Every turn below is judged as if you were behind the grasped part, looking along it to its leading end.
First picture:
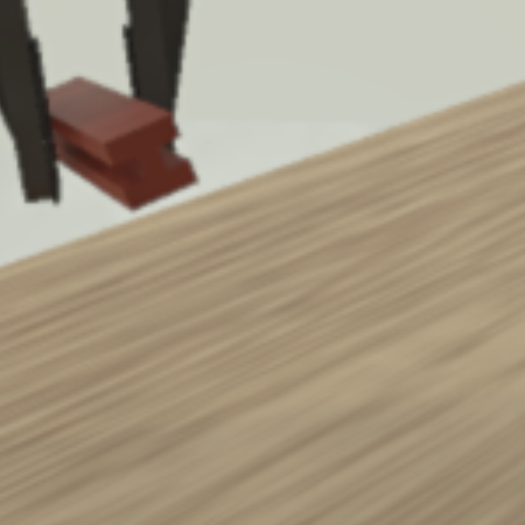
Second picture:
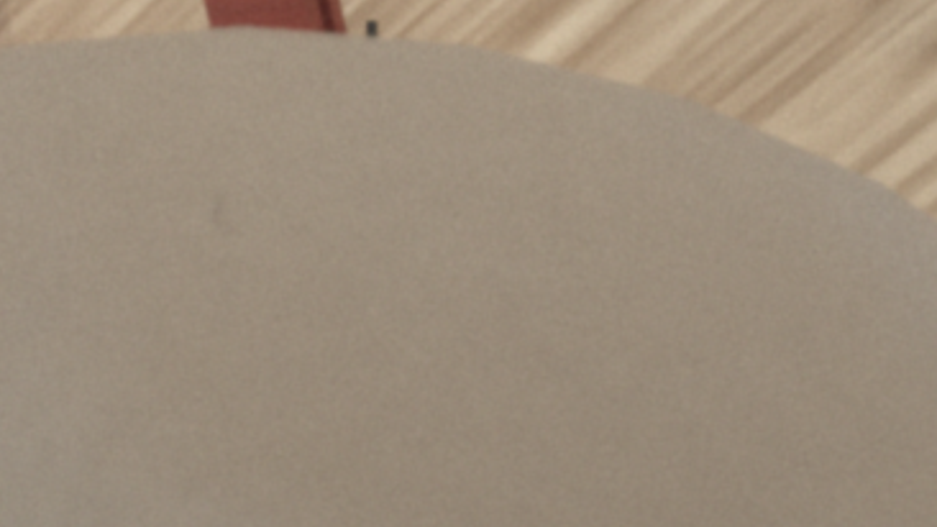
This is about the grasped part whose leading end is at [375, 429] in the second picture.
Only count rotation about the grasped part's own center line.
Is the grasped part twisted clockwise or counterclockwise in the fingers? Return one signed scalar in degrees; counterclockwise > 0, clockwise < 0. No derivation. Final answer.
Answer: -14
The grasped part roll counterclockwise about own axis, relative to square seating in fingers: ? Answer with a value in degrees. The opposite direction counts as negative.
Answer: -14
